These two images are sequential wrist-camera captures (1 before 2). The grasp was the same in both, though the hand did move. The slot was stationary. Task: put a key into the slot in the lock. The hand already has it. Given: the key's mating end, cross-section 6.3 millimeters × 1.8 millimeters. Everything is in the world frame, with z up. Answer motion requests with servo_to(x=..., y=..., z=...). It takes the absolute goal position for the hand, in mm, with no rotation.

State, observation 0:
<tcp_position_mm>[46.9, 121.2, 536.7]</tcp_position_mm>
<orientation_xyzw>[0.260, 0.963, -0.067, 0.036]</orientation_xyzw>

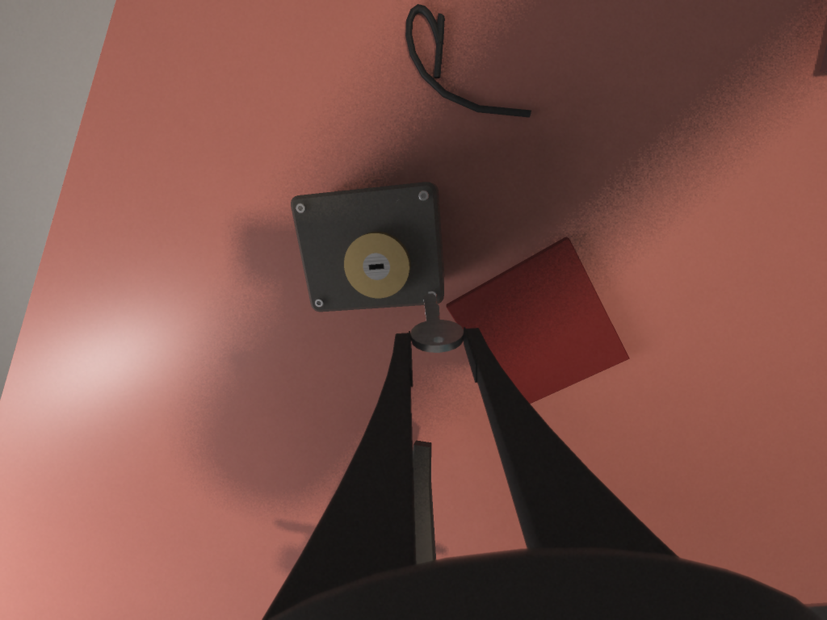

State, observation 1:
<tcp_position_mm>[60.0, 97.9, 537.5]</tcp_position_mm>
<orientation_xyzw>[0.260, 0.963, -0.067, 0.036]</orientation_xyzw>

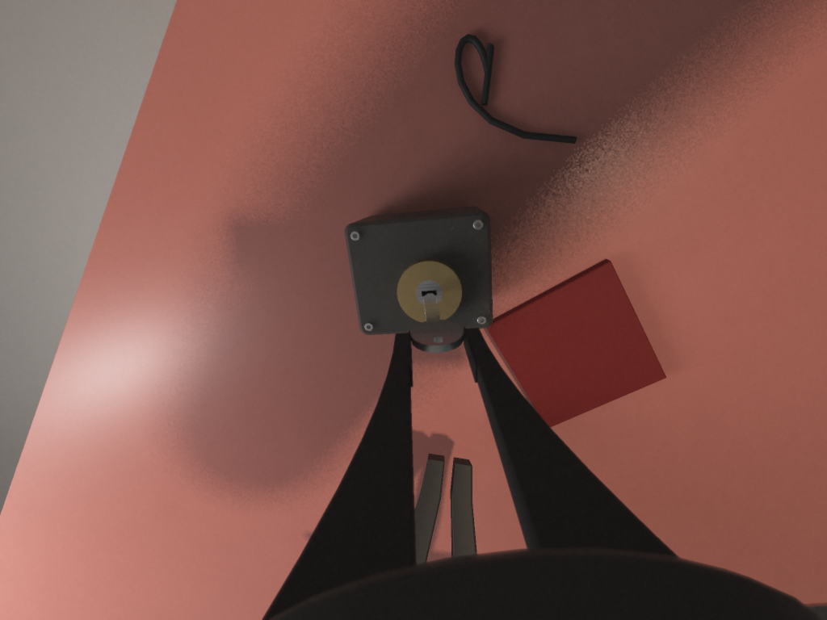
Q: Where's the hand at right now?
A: [60.0, 97.9, 537.5]
